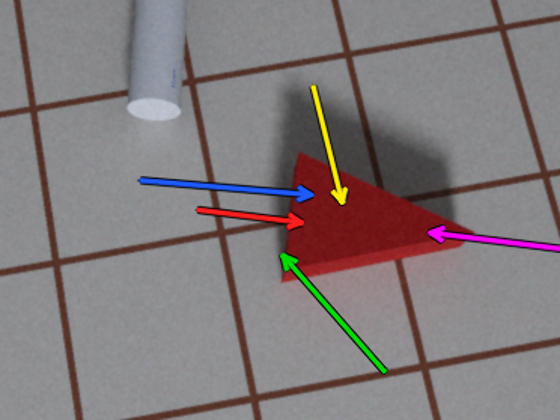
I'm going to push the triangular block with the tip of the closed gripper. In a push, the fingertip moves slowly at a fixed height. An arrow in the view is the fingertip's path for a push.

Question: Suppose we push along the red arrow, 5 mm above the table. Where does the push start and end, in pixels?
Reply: From (198, 210) to (301, 222)

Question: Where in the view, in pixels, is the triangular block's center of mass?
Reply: (348, 225)

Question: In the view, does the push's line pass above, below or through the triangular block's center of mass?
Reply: Through it

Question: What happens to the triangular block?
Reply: It slides along with almost no turn.
